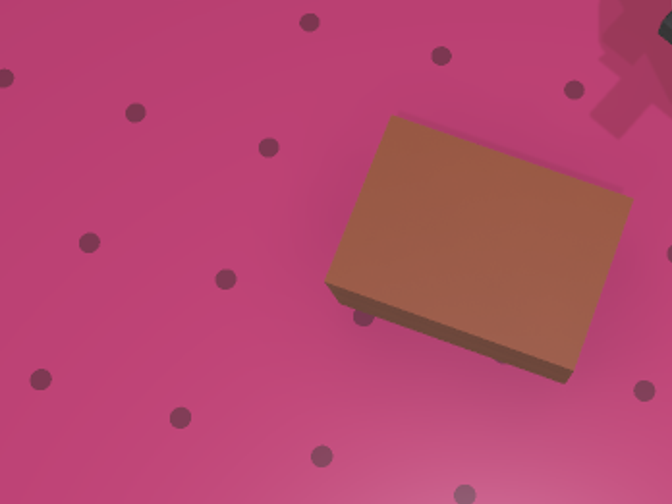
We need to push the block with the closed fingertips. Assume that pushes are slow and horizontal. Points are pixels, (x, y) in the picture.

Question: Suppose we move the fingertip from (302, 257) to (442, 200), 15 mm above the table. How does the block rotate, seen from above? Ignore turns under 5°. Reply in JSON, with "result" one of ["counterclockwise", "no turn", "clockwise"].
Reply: {"result": "clockwise"}
